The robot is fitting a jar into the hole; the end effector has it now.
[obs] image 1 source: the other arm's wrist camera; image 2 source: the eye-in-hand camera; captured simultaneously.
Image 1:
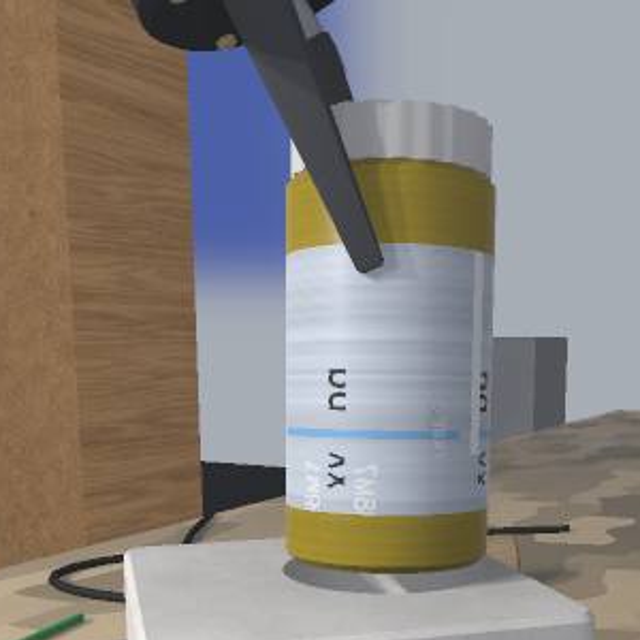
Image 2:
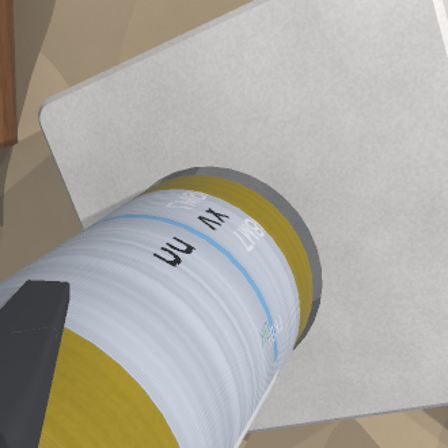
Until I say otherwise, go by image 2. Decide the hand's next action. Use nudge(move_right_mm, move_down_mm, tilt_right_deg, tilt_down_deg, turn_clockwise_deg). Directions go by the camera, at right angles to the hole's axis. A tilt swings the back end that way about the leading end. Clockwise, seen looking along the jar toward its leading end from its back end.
nudge(0.0, 0.4, 0, -3, 0)
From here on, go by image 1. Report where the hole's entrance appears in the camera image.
(386, 566)
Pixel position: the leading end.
(386, 556)
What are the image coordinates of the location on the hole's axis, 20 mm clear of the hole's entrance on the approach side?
(386, 489)
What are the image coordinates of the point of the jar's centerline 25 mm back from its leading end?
(387, 458)
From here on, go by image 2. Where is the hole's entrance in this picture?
(213, 275)
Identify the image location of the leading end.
(209, 277)
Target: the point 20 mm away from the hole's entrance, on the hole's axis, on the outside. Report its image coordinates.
(182, 304)
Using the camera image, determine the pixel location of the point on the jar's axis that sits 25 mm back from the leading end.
(167, 322)
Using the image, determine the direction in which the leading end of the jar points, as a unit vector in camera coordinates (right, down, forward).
[0.40, -0.42, 0.82]
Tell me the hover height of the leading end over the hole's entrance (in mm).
2.7
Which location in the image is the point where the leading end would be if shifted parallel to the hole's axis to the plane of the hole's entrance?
(213, 273)
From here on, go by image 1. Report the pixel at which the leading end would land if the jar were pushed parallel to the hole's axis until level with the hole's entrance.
(386, 567)
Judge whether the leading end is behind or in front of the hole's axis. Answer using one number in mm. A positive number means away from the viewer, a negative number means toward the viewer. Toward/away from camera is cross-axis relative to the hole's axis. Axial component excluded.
-0.4
